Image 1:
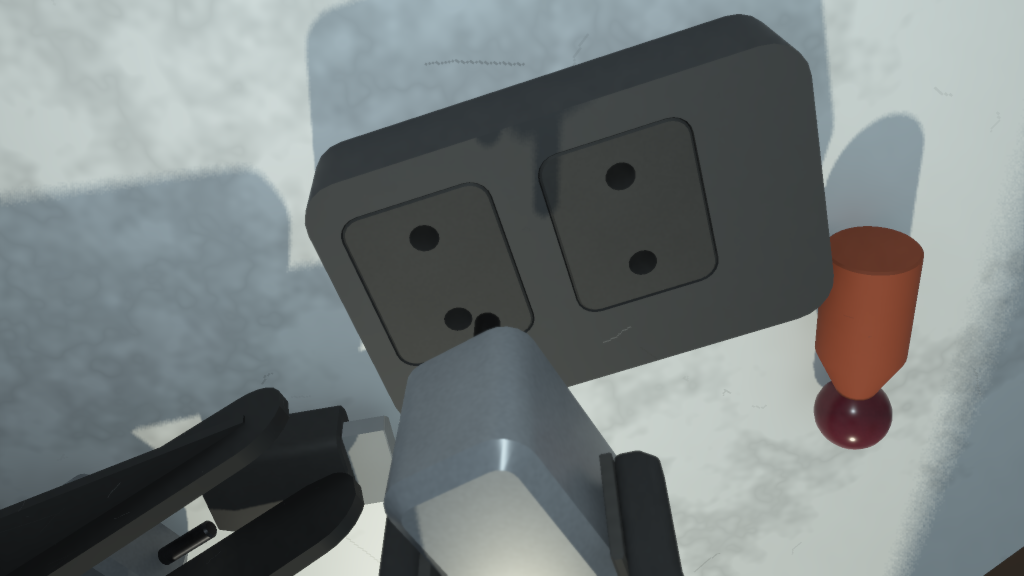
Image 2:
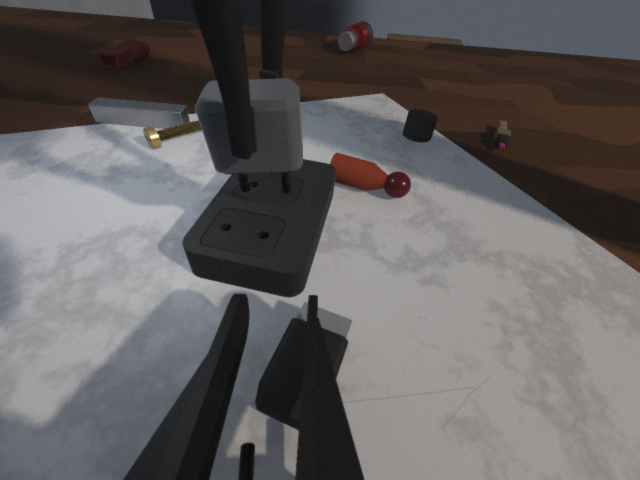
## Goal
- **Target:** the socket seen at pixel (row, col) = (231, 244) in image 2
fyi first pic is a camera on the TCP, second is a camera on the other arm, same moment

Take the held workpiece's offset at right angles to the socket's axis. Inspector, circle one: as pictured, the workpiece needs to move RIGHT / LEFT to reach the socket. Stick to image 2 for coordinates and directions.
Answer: Left
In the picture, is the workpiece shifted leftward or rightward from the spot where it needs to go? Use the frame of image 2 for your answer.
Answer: It's shifted rightward.
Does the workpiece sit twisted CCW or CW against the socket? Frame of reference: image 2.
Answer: It sits twisted 14° CCW.
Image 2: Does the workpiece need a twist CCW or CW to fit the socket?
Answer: It needs a 14° twist CW.
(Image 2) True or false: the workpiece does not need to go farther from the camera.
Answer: True
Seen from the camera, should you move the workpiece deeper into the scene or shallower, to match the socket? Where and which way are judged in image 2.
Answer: Shallower
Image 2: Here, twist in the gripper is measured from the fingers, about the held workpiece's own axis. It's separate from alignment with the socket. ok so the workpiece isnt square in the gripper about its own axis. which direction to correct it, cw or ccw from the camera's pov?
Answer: cw
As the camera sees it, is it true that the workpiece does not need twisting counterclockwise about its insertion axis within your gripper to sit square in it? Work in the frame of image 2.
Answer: Yes
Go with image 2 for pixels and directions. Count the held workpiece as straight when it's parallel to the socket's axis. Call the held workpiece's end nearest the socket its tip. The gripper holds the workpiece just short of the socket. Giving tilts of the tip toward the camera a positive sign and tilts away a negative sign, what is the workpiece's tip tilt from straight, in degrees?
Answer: -3°
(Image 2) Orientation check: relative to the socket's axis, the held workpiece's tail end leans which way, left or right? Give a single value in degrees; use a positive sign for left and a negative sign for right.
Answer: 6
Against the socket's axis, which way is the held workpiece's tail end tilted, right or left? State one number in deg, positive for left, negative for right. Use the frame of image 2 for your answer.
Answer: 6
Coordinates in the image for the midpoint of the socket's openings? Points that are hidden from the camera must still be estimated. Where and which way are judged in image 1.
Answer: (441, 280)
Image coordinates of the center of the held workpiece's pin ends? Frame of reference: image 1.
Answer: (517, 361)
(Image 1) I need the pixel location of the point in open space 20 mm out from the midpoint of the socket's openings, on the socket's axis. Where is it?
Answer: (444, 343)
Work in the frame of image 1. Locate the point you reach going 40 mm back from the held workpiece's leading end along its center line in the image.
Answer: (515, 537)
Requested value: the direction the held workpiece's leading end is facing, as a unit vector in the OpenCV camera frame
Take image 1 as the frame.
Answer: [0.01, -0.50, 0.87]
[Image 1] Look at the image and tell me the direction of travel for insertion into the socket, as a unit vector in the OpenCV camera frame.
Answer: [-0.10, -0.53, 0.84]
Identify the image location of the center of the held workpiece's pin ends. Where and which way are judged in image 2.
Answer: (266, 189)
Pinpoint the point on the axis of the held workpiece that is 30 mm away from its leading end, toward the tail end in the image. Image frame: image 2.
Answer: (255, 129)
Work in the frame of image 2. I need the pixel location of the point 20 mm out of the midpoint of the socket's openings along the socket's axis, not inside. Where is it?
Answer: (239, 198)
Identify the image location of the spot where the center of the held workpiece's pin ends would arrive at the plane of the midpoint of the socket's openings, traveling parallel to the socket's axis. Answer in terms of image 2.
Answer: (268, 220)
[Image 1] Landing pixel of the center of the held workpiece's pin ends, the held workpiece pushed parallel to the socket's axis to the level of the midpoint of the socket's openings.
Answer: (507, 299)
